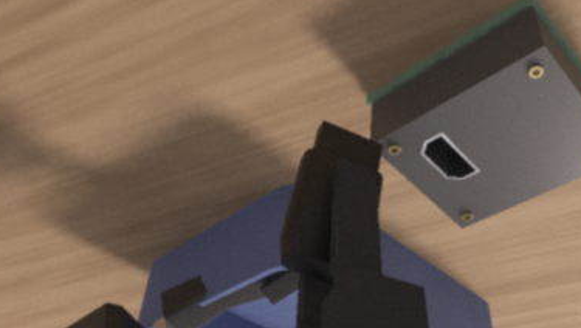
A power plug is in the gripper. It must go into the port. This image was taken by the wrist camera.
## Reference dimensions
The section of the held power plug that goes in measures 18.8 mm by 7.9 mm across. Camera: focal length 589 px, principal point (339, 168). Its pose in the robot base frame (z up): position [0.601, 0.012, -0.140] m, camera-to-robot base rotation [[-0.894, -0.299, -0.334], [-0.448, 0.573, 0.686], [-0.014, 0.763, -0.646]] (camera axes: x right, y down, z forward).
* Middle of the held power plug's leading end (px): (348, 139)
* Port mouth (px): (447, 159)
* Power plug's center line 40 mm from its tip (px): (323, 259)
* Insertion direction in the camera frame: [0.07, -0.72, 0.69]
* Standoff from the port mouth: 7.8 mm
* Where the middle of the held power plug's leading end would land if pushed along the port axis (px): (349, 121)
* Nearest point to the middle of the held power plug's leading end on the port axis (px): (449, 177)
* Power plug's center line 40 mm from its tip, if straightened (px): (338, 251)

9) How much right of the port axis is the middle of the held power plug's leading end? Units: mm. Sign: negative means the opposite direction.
-29.9

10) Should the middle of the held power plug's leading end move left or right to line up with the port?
Right

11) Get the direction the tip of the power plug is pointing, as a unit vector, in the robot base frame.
[-0.12, -0.10, -0.99]

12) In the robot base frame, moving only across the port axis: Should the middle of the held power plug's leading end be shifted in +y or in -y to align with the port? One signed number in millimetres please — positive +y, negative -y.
-1.6

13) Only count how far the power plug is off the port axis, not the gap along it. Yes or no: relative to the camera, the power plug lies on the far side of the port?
No

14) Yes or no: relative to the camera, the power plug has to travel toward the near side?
No

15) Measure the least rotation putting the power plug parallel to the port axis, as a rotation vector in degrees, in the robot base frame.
[8, -2, -1]

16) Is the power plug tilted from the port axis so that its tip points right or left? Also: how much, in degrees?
Right, 6 degrees

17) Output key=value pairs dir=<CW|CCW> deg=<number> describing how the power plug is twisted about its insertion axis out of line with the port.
dir=CCW deg=24

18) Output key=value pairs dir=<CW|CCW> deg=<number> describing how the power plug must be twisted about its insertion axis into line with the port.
dir=CW deg=24

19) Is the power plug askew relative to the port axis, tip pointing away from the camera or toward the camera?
Toward

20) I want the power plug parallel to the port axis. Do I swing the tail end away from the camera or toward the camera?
Toward

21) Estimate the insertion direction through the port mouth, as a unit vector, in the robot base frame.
[-0.08, 0.03, -1.00]
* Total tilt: 8 degrees
